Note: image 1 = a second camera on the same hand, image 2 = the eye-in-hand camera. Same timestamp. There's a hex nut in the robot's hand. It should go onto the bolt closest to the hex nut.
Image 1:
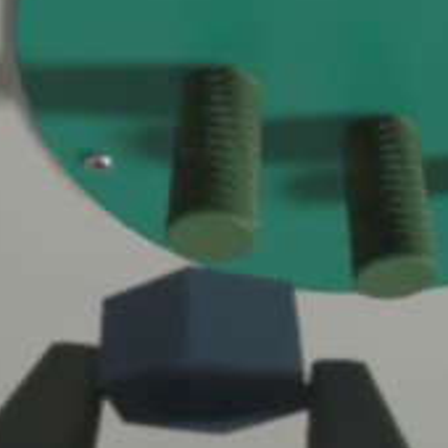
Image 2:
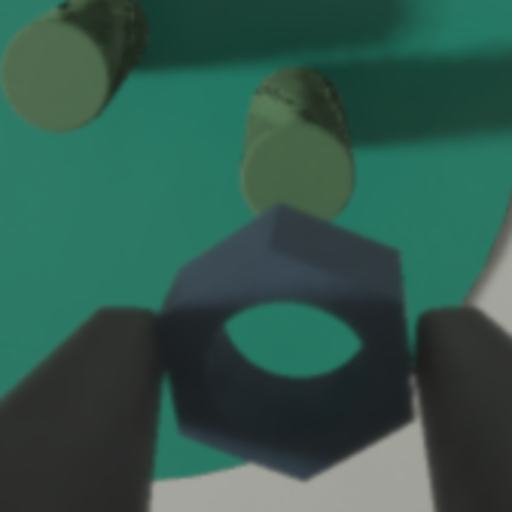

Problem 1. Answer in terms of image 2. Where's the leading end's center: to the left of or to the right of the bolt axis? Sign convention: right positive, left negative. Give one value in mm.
-0.5
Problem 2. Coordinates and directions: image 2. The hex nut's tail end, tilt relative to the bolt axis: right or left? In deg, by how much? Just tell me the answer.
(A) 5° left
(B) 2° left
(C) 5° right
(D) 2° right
A
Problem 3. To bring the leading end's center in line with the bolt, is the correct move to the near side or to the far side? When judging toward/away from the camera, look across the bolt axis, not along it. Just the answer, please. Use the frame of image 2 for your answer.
near side
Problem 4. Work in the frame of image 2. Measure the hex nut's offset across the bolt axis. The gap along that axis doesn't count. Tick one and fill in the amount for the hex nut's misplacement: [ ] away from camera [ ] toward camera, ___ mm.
Away from camera, 7.8 mm
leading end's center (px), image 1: (204, 314)
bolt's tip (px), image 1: (211, 240)
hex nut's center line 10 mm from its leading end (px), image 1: (207, 399)
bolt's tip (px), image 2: (298, 179)
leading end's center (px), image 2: (296, 315)
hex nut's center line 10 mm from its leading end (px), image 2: (287, 373)
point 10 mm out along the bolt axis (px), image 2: (299, 215)
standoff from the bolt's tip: 14.7 mm
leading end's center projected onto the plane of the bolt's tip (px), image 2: (295, 249)
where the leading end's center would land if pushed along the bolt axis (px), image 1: (212, 205)
